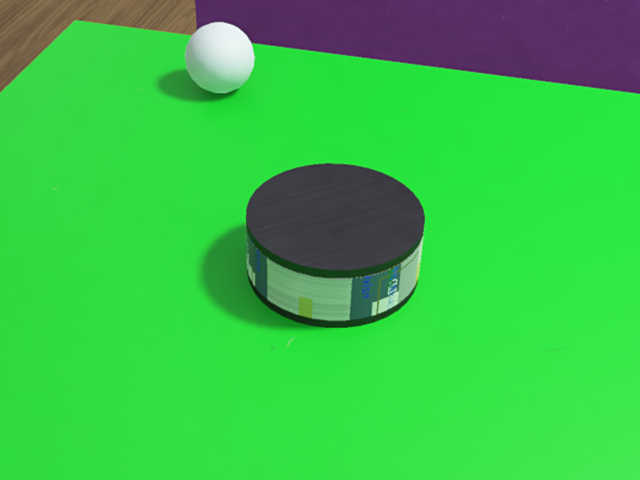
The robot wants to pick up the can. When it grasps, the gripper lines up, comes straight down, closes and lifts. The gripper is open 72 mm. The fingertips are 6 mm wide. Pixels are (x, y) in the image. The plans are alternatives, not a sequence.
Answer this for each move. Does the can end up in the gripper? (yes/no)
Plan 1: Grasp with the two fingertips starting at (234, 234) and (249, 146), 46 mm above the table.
no
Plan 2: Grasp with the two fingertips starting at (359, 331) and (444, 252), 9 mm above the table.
no
